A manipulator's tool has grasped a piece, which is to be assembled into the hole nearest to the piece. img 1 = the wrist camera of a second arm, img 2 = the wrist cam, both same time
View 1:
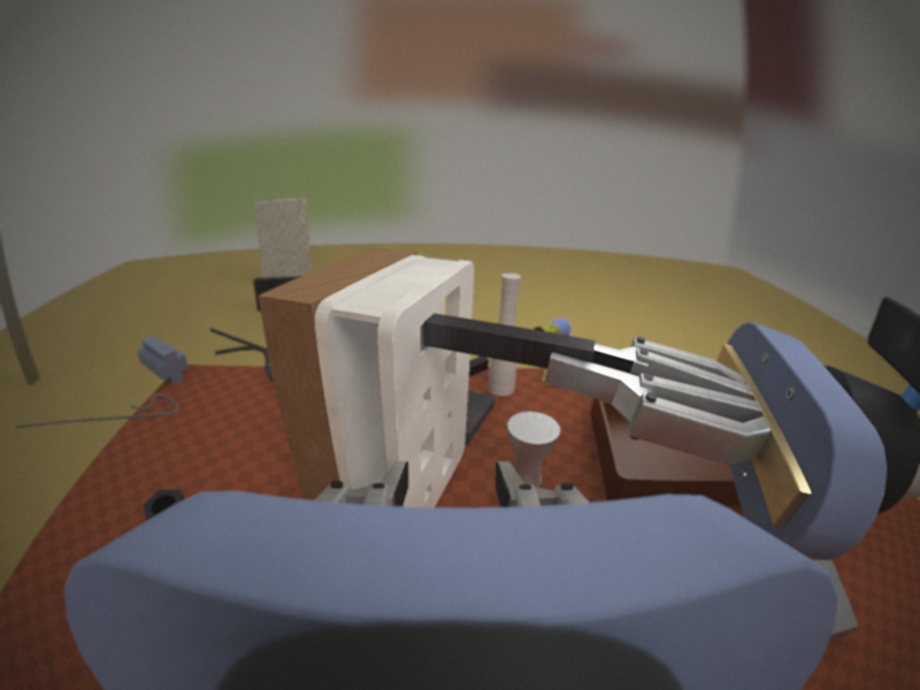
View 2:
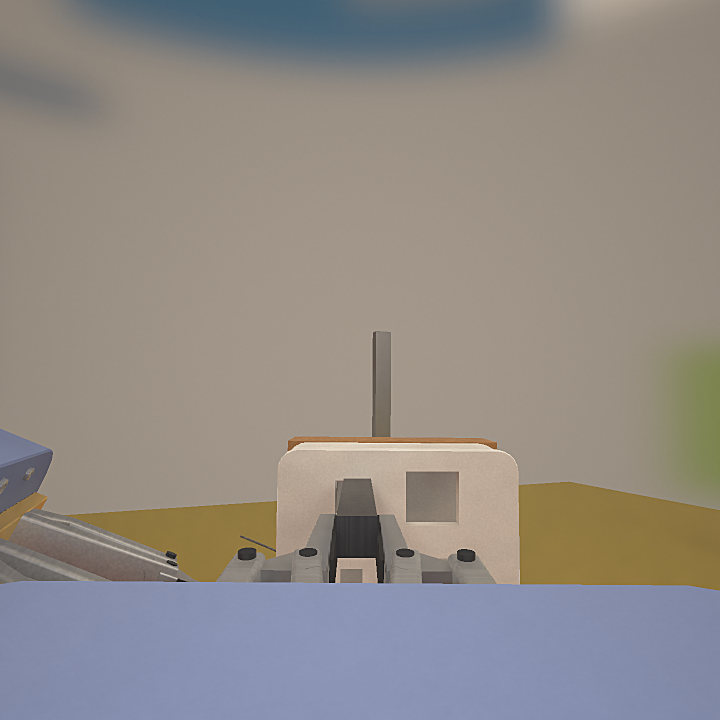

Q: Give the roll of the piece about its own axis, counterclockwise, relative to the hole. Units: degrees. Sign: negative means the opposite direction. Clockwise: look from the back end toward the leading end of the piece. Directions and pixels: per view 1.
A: 0.0

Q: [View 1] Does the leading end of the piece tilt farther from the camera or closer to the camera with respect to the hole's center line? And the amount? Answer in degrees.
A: 0.0°

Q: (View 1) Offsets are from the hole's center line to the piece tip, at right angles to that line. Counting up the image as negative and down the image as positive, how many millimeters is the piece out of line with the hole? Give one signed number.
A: -3 mm
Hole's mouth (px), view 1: (426, 335)
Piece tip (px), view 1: (428, 329)
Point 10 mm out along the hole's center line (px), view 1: (447, 338)
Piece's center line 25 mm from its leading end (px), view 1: (480, 338)
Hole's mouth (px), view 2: (352, 497)
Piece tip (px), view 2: (357, 492)
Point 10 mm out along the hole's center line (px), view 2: (351, 502)
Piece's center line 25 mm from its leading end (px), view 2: (357, 503)
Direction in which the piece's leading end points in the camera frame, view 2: [0.00, 0.08, 1.00]
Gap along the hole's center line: 0 mm
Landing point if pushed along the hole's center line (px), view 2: (357, 492)
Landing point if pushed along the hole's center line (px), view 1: (428, 329)

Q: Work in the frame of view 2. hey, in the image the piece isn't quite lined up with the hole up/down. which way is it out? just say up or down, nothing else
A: up

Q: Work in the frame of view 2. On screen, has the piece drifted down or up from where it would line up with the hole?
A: Up
